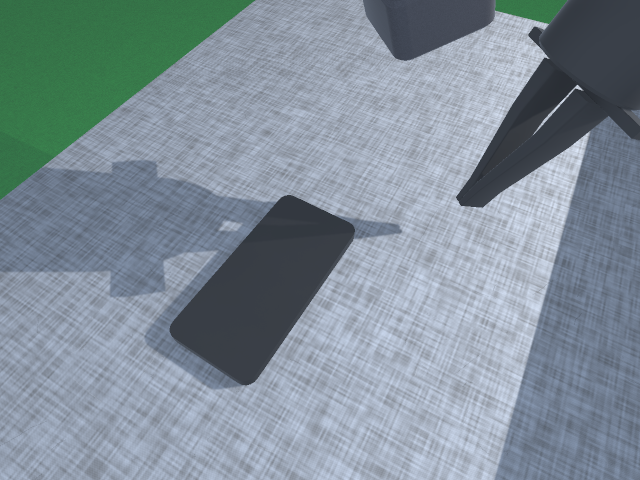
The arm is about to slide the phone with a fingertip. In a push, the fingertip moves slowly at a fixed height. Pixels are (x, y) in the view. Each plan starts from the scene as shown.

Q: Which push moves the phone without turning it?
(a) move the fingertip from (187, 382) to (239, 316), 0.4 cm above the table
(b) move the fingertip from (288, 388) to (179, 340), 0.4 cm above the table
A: (a)
